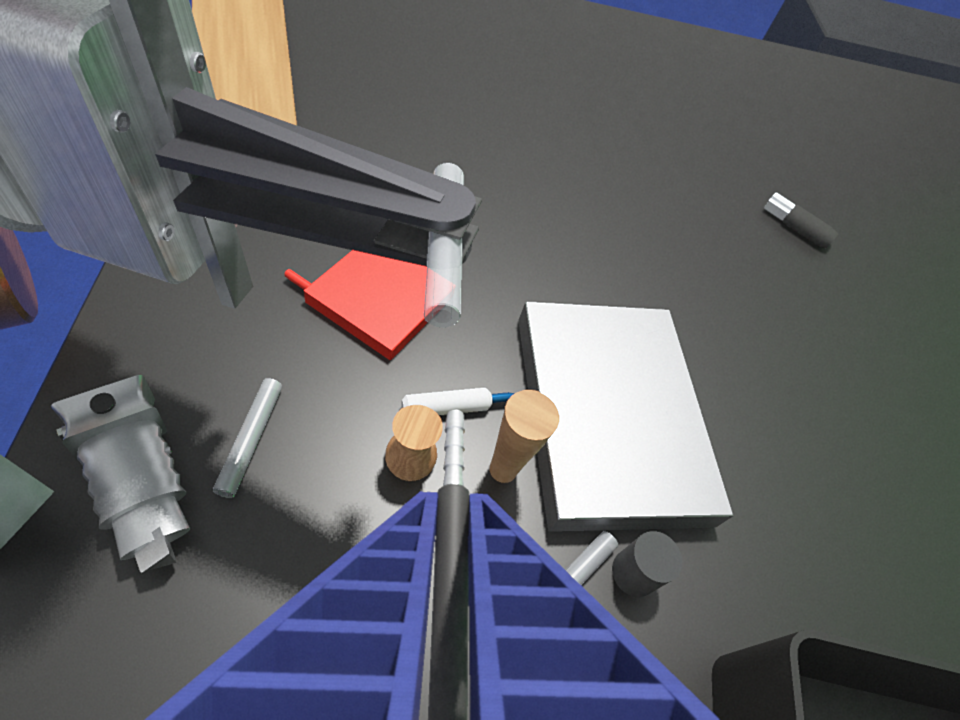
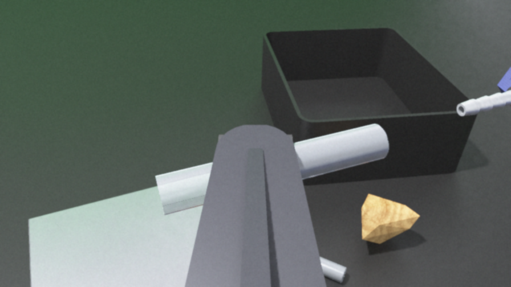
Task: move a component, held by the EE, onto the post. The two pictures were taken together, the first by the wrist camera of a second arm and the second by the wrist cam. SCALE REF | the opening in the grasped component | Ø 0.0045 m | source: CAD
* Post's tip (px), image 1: (455, 414)
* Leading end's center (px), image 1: (442, 316)
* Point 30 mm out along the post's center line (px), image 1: (457, 304)
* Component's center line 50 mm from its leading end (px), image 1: (448, 180)
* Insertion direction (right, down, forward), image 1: [0.01, 0.79, -0.61]
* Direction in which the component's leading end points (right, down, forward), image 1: [0.01, 0.79, -0.61]
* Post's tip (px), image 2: (461, 109)
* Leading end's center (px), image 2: (379, 141)
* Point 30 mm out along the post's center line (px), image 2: (357, 135)
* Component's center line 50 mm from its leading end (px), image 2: (169, 193)
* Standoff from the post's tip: 26 mm
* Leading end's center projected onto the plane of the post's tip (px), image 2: (470, 118)
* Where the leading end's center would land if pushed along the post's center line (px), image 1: (437, 413)
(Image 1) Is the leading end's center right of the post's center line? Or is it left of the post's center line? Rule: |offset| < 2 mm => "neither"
Left
